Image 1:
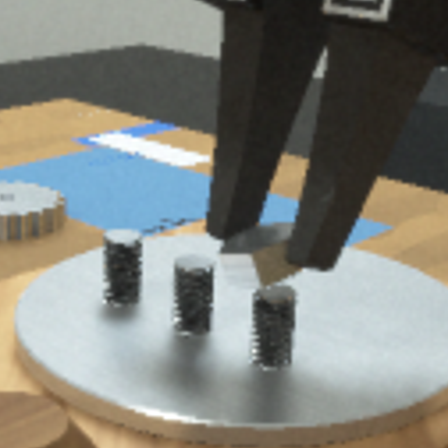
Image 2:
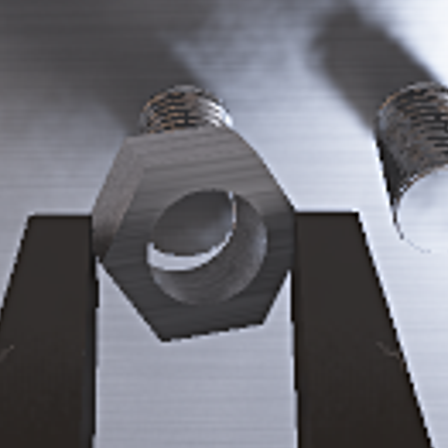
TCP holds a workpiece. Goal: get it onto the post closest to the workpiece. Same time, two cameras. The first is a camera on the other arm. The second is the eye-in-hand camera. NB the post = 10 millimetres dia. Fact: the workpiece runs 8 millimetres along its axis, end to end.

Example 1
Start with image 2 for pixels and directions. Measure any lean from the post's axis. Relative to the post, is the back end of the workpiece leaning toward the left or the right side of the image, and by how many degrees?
Toward the right side, 15.3 degrees

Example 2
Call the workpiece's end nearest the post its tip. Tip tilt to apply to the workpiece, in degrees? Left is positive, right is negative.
-15.3°

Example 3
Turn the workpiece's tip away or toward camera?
toward

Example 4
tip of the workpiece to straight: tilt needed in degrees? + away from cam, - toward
-12.3°

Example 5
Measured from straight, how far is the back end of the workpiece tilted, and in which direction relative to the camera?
12.3°, toward the camera

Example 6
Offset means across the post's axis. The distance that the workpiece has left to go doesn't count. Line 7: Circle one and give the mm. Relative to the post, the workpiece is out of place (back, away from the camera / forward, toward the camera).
Forward, toward the camera, 3.2 mm
